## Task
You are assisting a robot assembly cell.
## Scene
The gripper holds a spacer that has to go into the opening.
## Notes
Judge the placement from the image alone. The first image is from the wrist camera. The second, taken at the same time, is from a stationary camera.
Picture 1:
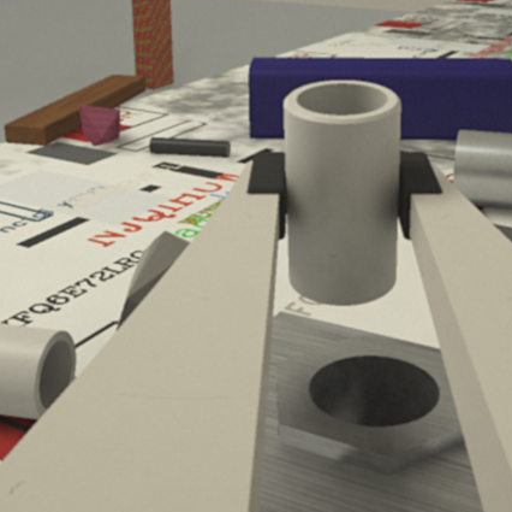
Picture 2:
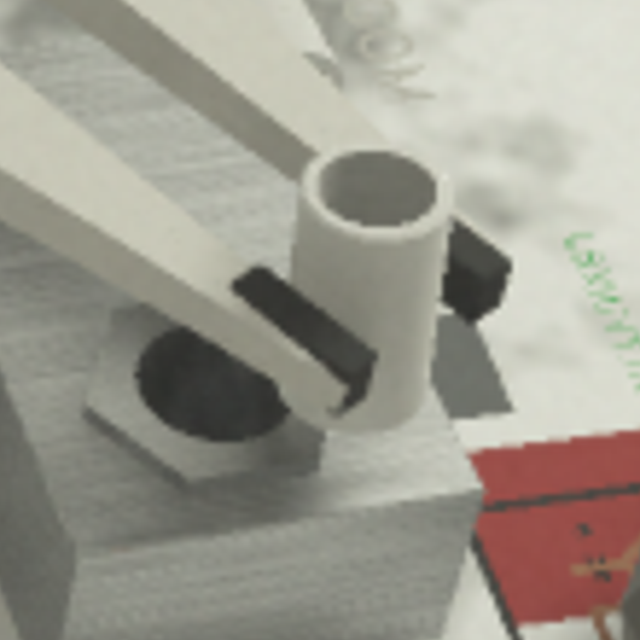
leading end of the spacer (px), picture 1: (342, 275)
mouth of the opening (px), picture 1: (373, 388)
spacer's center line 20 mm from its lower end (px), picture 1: (342, 167)
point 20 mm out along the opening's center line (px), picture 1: (376, 268)
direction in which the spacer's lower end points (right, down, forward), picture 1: [0.02, 0.93, 0.38]
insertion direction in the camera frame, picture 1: [0.00, 0.96, 0.26]
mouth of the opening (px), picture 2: (215, 382)
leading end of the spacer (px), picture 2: (352, 384)
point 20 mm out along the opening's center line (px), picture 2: (239, 274)
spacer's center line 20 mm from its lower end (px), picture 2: (367, 262)
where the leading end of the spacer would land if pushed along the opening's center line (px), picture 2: (336, 443)
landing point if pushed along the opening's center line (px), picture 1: (341, 335)
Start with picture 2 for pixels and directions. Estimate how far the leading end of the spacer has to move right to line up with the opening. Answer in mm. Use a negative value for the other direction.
-16.3
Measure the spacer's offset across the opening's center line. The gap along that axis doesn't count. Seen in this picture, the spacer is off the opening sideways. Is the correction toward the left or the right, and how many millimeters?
Toward the left, 16.3 mm
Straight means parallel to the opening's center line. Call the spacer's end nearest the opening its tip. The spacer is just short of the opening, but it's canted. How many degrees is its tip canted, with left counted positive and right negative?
-5.2°
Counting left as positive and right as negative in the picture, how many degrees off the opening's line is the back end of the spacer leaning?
5.2°
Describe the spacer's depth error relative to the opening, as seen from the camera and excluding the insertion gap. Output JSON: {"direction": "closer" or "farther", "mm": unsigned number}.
{"direction": "closer", "mm": 5.6}
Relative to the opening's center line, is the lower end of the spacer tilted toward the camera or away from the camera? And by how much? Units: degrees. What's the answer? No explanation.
4.6° toward
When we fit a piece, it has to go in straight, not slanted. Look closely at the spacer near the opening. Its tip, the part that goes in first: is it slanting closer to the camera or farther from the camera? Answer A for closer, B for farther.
A
